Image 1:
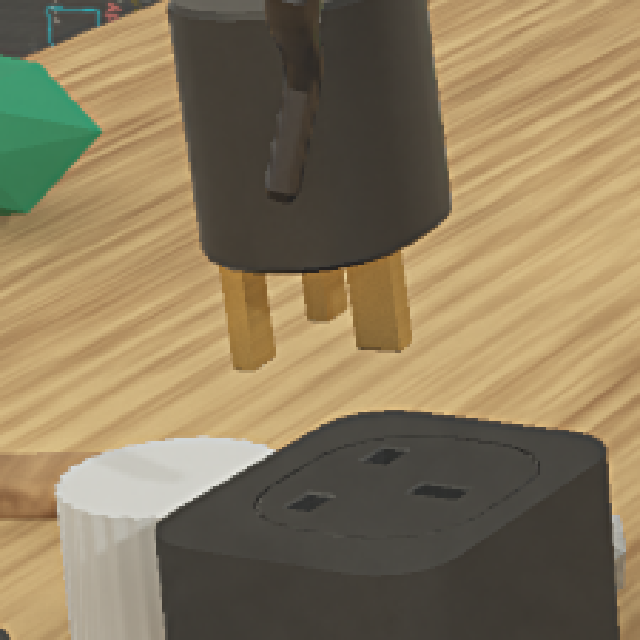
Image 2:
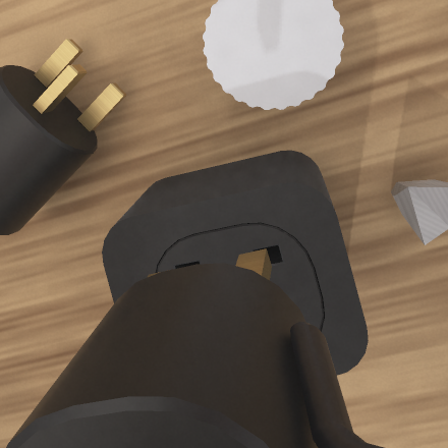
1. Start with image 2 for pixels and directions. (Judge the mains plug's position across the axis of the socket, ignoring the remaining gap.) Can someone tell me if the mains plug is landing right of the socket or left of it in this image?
It's landing left of it.

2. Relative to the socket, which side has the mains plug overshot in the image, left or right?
Left

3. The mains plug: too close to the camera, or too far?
Too close

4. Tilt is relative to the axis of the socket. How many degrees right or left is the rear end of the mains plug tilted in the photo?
3° left.

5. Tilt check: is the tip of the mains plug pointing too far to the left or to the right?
right

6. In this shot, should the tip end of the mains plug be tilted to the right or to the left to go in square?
It should be tilted to the left.

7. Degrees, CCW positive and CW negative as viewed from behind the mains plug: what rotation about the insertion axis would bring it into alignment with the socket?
-2°

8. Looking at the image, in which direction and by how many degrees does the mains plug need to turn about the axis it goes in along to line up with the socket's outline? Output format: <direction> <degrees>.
clockwise 2
